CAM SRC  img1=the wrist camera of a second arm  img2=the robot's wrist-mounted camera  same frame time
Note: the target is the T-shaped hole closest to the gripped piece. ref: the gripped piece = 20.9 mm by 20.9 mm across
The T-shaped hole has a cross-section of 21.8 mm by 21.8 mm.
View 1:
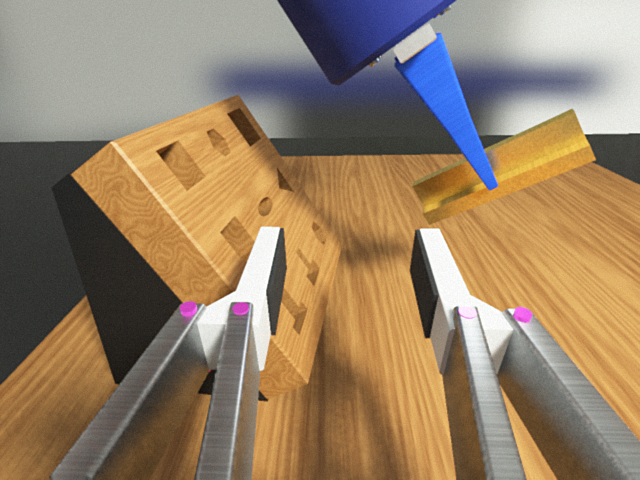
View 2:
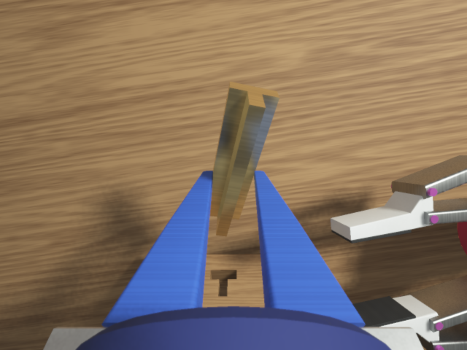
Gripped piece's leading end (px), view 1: (422, 200)
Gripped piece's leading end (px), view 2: (221, 221)
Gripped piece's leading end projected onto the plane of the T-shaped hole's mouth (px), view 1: (303, 261)
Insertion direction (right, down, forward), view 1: [-0.82, 0.44, 0.36]
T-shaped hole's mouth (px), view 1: (307, 264)
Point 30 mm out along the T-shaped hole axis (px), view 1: (348, 242)
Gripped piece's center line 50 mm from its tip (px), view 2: (240, 152)
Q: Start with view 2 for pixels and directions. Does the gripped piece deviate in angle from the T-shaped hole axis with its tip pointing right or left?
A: Left
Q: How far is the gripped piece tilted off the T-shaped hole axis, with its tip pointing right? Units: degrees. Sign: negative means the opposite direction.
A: -12
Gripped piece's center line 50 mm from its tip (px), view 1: (517, 158)
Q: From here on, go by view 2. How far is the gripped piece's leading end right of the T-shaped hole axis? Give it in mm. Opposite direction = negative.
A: 1.7
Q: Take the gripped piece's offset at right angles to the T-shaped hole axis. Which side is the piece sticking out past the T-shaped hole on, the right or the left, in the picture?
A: right
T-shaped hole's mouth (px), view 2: (223, 282)
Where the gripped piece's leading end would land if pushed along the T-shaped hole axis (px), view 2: (225, 286)
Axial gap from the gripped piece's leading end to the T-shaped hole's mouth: 79.0 mm
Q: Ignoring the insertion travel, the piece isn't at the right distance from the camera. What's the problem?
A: It's too close to the camera.
